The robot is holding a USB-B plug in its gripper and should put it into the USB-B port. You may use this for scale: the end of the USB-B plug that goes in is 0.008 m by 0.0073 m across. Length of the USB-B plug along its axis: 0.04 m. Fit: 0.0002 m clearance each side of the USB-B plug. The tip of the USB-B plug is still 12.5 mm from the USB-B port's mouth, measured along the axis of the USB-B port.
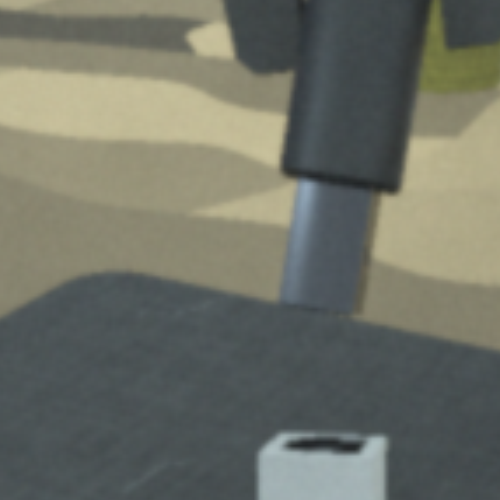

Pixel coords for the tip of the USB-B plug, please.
[319, 309]
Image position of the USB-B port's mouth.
[324, 445]
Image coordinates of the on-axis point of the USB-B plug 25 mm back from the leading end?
[362, 48]
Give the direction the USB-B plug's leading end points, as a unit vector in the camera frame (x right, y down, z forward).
[-0.16, 0.98, 0.07]
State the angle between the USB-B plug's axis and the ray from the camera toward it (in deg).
88°
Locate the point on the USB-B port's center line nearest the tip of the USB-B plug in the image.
[326, 313]
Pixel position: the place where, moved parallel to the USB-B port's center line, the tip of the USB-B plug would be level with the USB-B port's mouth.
[318, 438]
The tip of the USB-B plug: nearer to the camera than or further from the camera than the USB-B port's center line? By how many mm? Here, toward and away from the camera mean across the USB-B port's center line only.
Further, 3.5 mm
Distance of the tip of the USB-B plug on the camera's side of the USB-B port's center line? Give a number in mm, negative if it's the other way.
-3.5
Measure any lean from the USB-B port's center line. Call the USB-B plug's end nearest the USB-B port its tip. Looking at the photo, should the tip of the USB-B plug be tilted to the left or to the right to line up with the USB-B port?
To the right.
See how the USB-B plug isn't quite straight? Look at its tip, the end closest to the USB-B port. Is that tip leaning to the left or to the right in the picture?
Left
